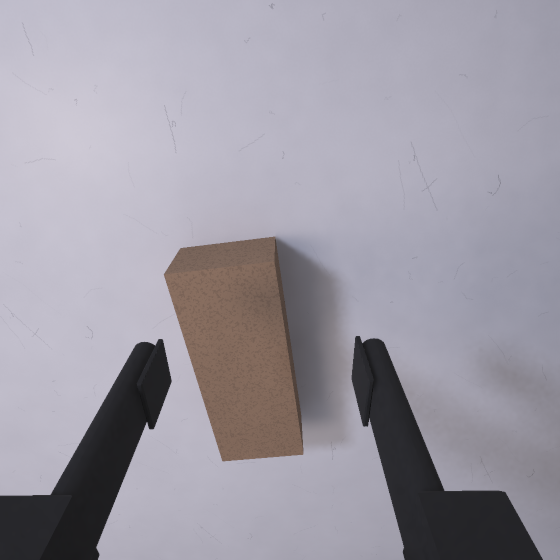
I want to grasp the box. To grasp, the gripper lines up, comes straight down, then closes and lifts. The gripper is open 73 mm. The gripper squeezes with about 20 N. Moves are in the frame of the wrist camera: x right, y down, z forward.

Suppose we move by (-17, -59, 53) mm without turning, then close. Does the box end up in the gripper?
No
